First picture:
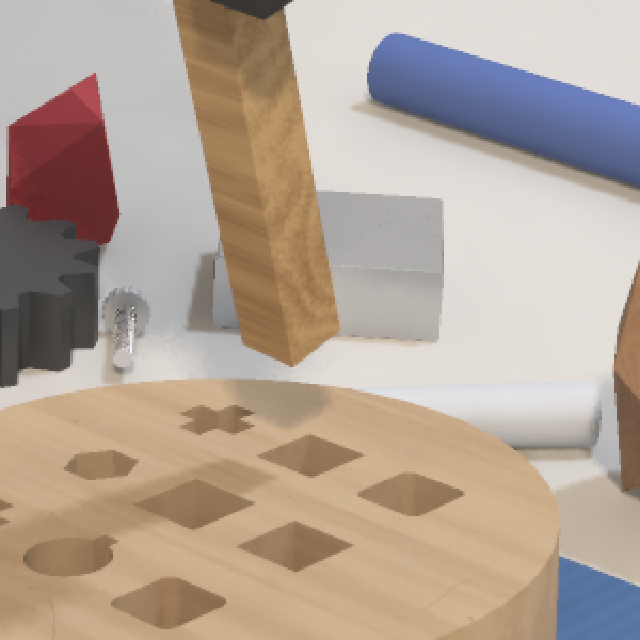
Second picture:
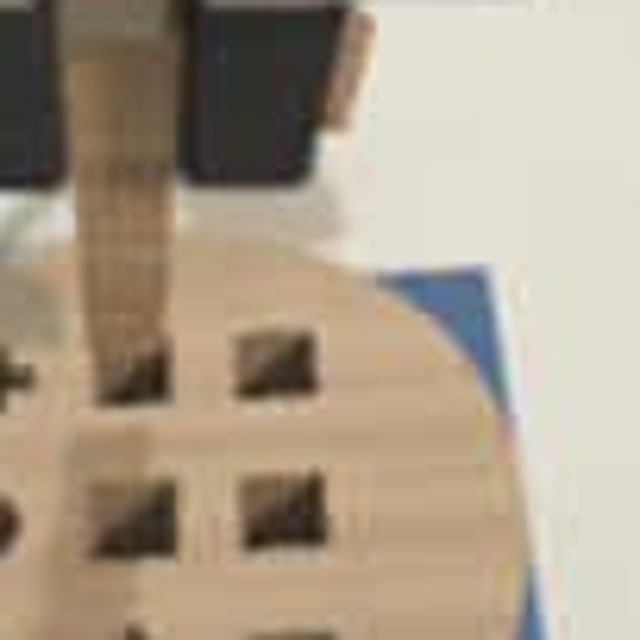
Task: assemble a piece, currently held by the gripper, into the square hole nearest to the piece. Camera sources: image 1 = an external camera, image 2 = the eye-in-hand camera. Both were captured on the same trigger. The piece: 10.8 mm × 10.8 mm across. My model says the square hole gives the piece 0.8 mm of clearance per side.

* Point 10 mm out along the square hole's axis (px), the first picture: x=310, y=397
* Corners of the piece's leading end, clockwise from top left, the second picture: x=85, y=279, x=163, y=277, x=165, y=351, x=86, y=352
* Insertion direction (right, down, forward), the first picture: [0.01, 0.93, 0.36]
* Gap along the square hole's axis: 22 mm
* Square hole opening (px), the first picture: x=310, y=455
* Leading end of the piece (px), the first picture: x=291, y=337
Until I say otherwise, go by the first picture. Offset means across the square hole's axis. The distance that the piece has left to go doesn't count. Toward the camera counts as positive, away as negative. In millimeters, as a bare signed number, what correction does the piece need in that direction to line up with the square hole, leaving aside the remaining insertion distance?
-4
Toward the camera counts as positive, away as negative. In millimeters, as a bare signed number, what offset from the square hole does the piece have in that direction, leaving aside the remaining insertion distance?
4
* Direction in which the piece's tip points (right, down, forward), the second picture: [0.02, 0.43, 0.90]
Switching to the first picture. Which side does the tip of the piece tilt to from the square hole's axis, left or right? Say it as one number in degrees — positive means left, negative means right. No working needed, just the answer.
-8
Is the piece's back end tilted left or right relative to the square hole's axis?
Left
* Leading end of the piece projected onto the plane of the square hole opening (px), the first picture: x=292, y=467
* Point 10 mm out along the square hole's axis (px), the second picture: x=125, y=334
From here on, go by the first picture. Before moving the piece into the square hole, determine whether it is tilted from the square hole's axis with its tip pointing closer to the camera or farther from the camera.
Farther
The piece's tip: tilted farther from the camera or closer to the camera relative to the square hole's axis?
Farther
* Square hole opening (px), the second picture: x=132, y=372
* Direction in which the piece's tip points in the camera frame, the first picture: [0.15, 0.79, 0.60]
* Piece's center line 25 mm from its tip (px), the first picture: x=266, y=204
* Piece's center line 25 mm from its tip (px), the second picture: x=124, y=249
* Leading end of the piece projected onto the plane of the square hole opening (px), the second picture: x=139, y=401
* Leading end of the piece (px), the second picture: x=125, y=314
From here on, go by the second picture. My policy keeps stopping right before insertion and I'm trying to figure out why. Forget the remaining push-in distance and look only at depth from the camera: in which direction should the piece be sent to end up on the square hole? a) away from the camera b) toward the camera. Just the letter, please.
a
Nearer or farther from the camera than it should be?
nearer
